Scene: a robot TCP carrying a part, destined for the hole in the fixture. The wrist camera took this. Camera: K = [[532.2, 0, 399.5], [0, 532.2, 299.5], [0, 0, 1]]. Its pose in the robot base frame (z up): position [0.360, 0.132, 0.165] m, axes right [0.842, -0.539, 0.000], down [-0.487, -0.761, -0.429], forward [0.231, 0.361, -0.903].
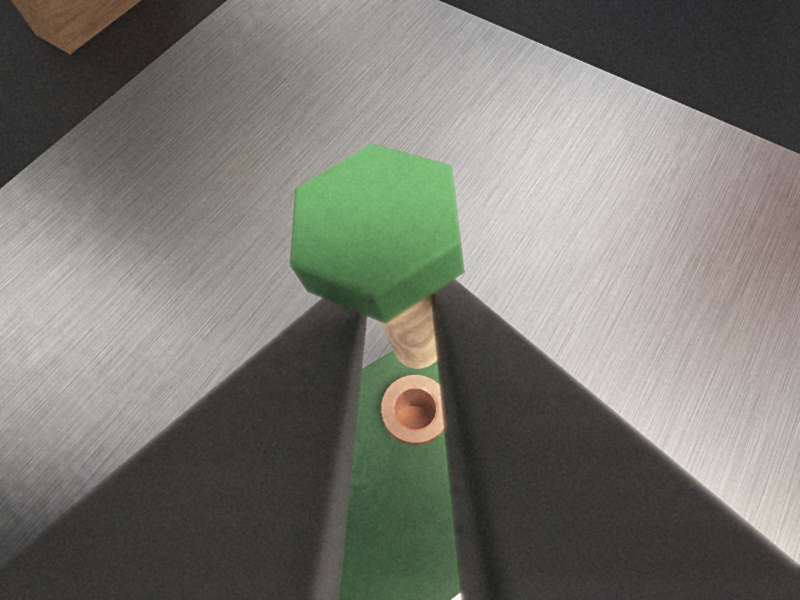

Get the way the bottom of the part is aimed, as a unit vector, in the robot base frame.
[0.11, -0.14, -0.98]
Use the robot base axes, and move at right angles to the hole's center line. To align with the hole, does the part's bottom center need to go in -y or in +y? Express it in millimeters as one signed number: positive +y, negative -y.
-5
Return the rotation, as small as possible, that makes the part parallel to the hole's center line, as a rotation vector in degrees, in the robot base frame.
[8, 6, 0]
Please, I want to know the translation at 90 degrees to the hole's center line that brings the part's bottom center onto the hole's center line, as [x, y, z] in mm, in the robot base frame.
[-2.7, -4.5, 0.0]
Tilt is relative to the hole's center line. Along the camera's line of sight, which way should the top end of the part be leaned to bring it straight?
Toward the camera
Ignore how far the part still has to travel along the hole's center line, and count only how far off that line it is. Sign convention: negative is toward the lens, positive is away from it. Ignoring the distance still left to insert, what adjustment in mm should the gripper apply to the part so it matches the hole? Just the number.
-5
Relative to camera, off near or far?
Far
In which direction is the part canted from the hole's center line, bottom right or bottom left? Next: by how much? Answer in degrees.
right, 10 degrees
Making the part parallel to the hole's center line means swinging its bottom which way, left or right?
left
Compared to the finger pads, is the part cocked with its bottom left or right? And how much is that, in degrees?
right, 10 degrees
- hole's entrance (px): (415, 407)
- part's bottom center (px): (418, 345)
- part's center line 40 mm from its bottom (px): (379, 233)
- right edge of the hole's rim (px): (436, 410)
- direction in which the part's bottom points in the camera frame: [0.17, 0.47, 0.87]
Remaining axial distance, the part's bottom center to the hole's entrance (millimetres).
Unclear from nearly end-on: probably 25 to 40 mm. A side view would settle it.
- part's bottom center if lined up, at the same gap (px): (419, 369)
